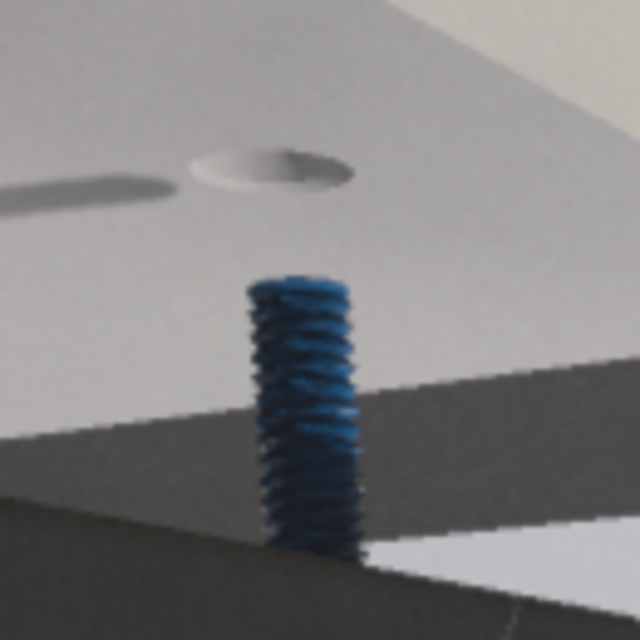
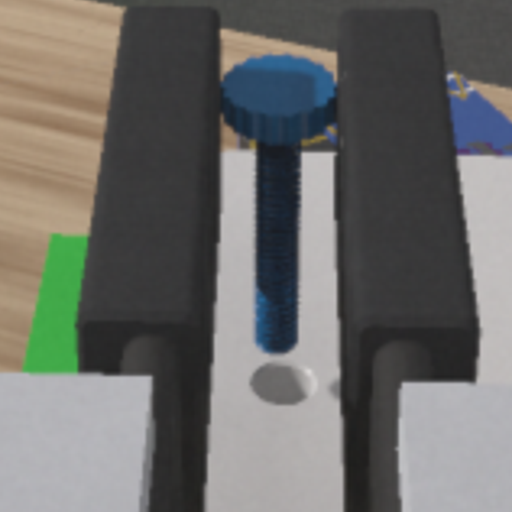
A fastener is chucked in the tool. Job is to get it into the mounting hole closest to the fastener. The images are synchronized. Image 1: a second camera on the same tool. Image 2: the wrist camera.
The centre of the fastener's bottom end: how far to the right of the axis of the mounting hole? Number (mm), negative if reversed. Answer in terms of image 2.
-0.7
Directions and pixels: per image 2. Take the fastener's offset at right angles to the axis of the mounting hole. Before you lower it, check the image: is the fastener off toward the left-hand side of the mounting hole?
Yes
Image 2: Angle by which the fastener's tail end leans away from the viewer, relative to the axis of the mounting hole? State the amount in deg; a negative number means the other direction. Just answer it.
0
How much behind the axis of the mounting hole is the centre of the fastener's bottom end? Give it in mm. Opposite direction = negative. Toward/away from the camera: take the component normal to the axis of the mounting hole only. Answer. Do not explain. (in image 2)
0.2
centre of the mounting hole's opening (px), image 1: (272, 171)
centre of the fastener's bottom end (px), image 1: (298, 287)
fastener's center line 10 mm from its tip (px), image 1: (315, 540)
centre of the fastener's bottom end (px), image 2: (276, 341)
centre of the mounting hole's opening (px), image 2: (283, 382)
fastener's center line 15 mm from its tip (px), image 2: (277, 206)
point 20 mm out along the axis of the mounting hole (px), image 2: (285, 204)
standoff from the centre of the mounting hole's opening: 4.6 mm
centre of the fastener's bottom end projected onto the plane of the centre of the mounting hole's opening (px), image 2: (275, 381)
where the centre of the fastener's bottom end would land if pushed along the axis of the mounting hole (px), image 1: (290, 170)
